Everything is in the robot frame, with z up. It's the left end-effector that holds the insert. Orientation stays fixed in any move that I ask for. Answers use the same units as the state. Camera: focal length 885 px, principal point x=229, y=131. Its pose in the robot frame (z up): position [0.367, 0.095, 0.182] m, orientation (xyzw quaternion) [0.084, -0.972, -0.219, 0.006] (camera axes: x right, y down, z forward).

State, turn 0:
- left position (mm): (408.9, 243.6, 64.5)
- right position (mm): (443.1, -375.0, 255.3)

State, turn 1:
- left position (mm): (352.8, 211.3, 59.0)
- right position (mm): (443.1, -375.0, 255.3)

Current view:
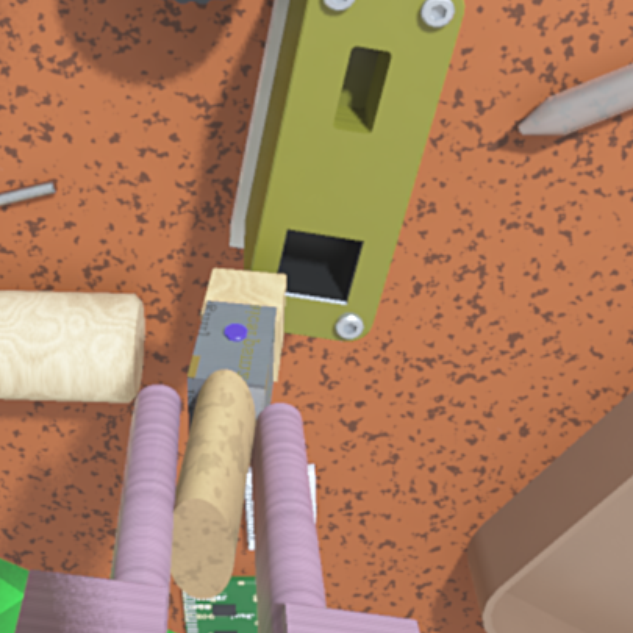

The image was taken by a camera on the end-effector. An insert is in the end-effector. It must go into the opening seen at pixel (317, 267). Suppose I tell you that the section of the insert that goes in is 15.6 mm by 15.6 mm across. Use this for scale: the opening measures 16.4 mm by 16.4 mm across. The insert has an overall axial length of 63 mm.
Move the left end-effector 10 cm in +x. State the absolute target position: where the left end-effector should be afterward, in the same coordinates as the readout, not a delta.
(452.8, 211.3, 59.0)

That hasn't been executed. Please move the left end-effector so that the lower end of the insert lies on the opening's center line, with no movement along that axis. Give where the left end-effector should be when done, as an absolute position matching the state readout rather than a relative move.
(338.8, 204.5, 59.0)
